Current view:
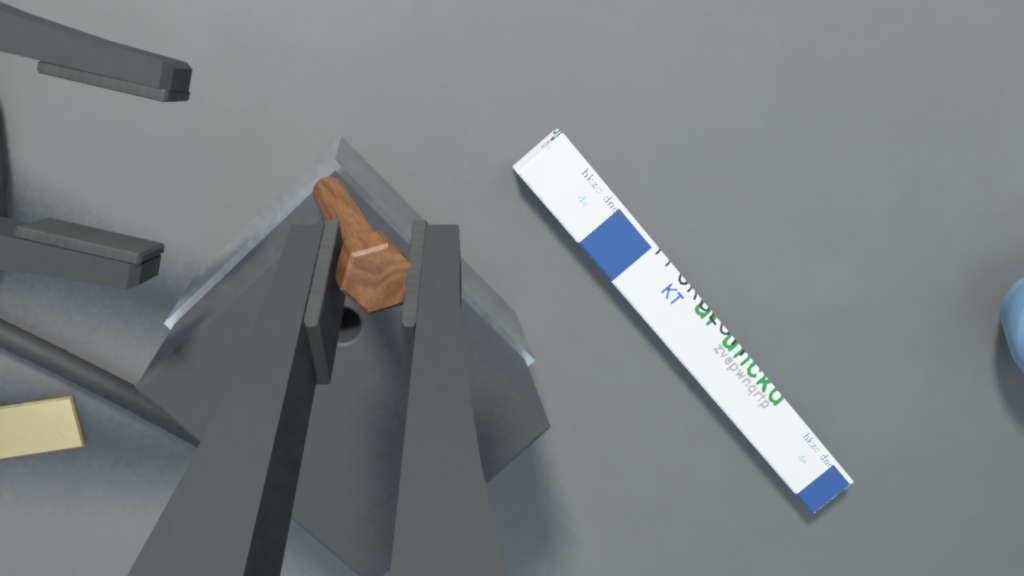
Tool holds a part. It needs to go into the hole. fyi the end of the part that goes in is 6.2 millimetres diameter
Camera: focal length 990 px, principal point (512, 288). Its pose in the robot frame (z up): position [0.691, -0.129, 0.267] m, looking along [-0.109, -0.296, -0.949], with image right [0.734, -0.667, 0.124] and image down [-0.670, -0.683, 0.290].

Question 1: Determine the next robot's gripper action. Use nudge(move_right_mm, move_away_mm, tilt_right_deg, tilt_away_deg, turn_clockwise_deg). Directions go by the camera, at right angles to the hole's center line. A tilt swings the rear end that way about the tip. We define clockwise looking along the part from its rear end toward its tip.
nudge(6.8, 26.3, -9, 2, 0)
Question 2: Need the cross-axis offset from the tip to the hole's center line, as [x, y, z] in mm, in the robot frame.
[-17.4, -20.9, 0.0]
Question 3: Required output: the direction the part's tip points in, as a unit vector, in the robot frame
[-0.12, 0.11, -0.99]
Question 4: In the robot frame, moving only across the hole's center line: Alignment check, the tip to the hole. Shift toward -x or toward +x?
-x
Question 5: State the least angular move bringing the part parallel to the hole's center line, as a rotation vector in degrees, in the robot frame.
[-6, -7, 0]
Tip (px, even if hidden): (328, 192)
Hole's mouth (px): (342, 326)
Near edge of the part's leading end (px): (330, 179)
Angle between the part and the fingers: 30.1°
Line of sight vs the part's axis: 12.6°
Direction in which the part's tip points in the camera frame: [-0.28, -0.28, 0.92]
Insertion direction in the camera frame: [-0.12, -0.29, 0.95]
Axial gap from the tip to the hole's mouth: 0.5 mm
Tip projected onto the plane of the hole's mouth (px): (328, 191)
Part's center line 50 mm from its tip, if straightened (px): (310, 262)
